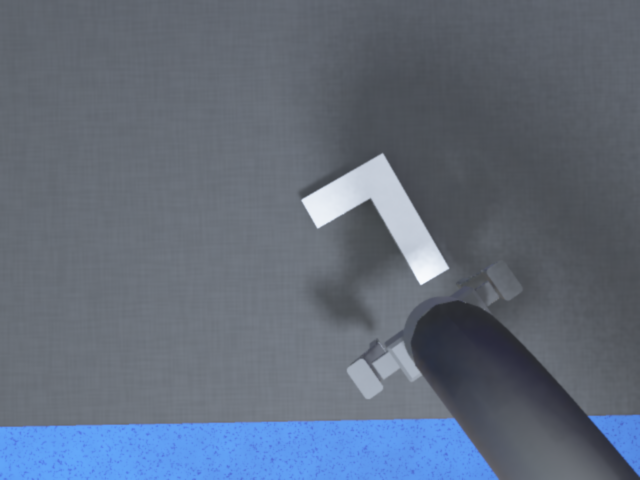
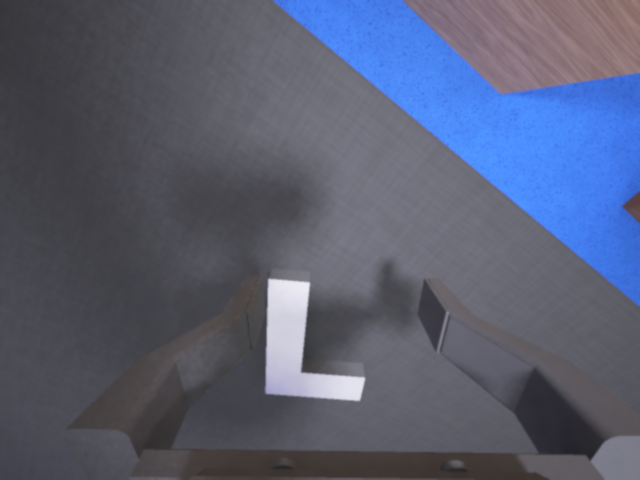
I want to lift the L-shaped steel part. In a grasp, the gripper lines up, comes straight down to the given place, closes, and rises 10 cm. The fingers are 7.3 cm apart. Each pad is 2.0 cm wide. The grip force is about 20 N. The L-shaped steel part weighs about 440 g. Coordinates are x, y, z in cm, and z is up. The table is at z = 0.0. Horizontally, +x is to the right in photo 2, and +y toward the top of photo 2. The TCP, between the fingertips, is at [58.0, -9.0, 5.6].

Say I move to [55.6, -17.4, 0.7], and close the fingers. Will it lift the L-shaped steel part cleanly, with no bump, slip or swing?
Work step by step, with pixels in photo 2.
Open fingertips: [254, 348] and [350, 349]
Their height above the table: 0.7 cm
Way in: clear.
The fingers overlap it by 0.6 cm from their tips.
Width at the pads: 2.6 cm
Once gripped, the pads press on it head-on.
Weight: about 440 g
Center of mass: [301, 351], 1.2 cm horizontally from the middle of where it's gripped
The pads can hold that.
Answer: Yes.

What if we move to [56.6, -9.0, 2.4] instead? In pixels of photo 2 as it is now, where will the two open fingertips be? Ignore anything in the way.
[251, 261] and [377, 263]

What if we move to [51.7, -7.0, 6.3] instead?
[105, 264] and [281, 266]

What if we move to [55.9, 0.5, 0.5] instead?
[227, 74] and [374, 75]

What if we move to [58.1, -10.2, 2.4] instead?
[277, 279] and [401, 280]

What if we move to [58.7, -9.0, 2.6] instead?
[286, 263] and [415, 265]

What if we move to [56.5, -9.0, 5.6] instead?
[233, 295] and [389, 296]

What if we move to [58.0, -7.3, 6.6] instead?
[256, 274] and [436, 276]
